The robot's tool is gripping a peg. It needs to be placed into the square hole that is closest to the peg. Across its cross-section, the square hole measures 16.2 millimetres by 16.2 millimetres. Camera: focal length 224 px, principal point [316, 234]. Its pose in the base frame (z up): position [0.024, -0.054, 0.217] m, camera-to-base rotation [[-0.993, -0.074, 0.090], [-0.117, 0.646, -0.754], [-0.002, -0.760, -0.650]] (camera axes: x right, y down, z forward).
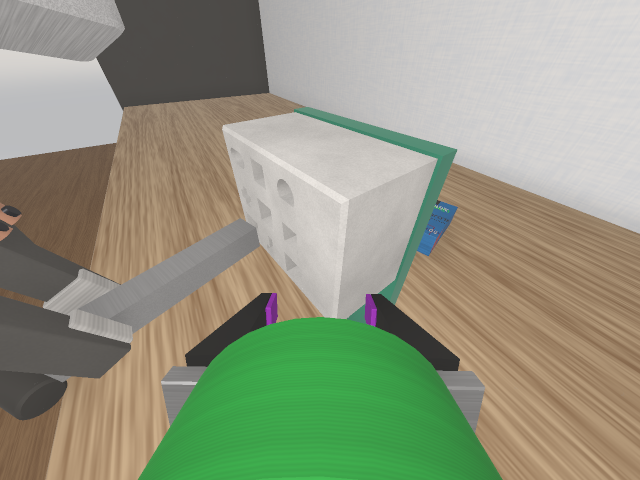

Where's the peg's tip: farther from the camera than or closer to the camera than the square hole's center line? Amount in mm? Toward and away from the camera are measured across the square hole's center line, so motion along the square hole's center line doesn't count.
Farther, 4.2 mm
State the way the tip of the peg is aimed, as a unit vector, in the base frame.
[-0.53, -0.85, 0.00]
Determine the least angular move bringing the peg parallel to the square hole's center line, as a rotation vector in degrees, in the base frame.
[0, 0, -13]
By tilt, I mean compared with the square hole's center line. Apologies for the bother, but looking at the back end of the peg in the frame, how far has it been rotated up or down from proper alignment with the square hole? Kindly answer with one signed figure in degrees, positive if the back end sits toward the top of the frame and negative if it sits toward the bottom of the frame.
-8°
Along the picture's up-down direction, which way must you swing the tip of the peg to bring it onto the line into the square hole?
Downward
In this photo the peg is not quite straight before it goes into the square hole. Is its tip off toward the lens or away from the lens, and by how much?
Away from the lens, 10°
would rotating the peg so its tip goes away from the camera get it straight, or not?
no
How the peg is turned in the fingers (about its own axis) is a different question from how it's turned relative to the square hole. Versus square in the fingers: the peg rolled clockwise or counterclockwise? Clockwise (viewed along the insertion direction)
Clockwise
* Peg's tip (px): [250, 232]
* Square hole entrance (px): [265, 214]
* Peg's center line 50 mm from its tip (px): [163, 286]
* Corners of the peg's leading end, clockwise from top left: [240, 217], [256, 227], [260, 245], [245, 236]
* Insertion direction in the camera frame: [0.79, -0.40, 0.47]
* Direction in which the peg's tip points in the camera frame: [0.63, -0.51, 0.59]
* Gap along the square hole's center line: 11.6 mm
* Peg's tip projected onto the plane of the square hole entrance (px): [267, 224]
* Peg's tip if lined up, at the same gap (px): [247, 222]
